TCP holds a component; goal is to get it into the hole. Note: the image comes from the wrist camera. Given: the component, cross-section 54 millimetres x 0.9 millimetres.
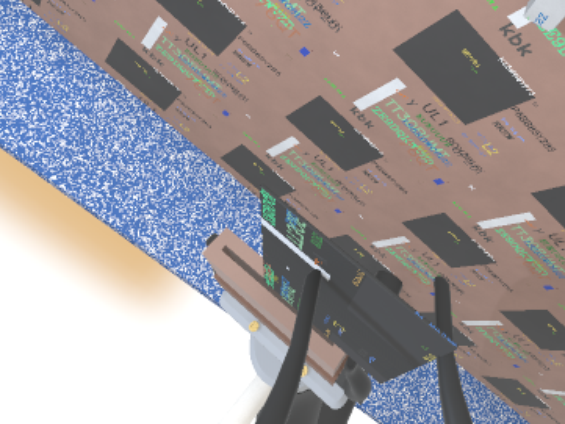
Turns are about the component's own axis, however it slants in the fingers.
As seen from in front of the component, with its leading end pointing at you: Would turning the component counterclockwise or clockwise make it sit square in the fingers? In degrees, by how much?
Clockwise, 32°

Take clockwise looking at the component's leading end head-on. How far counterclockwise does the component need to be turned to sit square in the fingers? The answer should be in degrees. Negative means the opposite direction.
-32

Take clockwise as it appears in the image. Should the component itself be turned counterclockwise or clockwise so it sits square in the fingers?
Counterclockwise
